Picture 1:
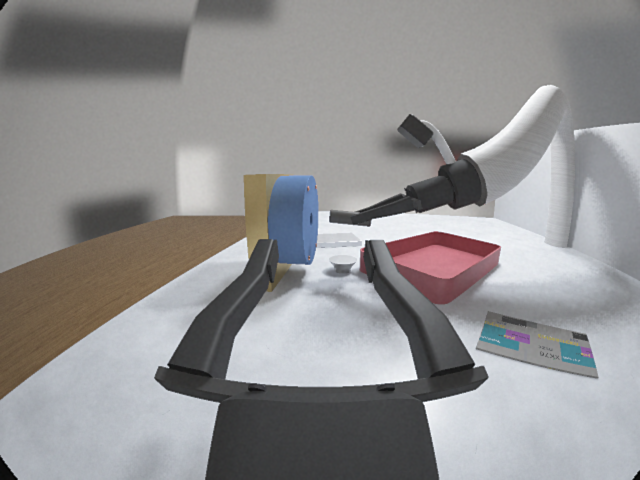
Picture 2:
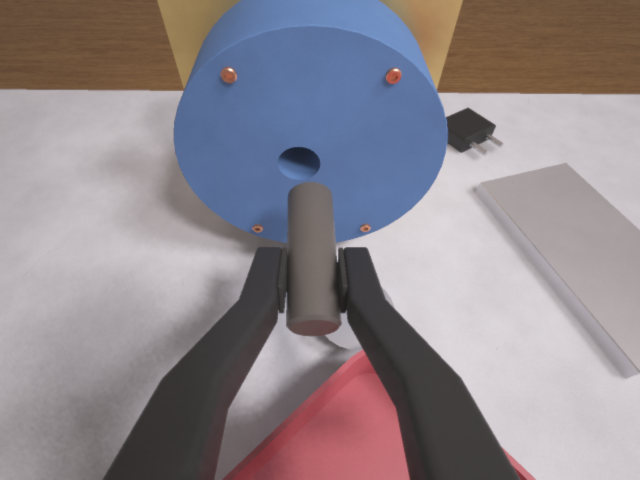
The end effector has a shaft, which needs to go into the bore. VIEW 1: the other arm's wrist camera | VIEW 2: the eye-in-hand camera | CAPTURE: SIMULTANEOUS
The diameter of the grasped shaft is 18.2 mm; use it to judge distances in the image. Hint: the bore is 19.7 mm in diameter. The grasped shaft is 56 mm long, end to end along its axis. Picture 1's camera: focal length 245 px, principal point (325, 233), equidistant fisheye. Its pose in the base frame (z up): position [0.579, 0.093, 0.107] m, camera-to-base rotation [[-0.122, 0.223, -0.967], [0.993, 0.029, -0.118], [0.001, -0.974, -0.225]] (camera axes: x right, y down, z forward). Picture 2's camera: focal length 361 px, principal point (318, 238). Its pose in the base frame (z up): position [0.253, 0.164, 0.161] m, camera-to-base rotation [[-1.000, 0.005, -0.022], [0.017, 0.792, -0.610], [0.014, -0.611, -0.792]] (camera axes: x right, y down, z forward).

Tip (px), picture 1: (329, 216)
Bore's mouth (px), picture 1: (311, 219)
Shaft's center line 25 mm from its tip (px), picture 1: (348, 218)
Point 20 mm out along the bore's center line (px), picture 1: (326, 220)
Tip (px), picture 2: (310, 194)
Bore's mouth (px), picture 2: (299, 164)
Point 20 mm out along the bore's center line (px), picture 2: (298, 195)
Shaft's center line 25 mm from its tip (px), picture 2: (311, 246)
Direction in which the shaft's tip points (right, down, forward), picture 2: [-0.04, -0.84, 0.55]
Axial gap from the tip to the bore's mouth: 24.3 mm
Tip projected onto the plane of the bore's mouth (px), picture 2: (309, 156)
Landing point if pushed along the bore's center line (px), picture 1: (311, 215)
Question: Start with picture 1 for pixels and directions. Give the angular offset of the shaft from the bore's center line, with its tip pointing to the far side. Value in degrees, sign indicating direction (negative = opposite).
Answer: -2
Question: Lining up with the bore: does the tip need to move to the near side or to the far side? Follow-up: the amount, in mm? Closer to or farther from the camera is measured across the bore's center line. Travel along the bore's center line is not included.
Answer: 4.1 mm to the near side
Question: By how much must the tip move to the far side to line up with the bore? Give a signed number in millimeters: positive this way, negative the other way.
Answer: -4.1
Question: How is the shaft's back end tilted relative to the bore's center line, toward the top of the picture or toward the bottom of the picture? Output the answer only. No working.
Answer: Down
